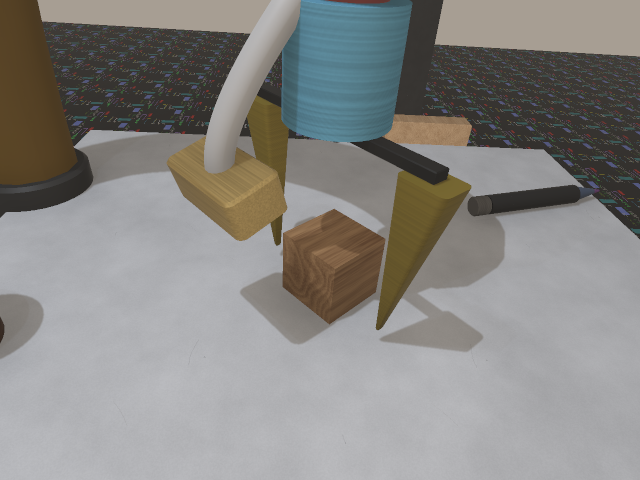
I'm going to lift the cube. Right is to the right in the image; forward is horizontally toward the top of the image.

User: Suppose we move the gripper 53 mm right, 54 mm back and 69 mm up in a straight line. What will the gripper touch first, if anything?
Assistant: The cube
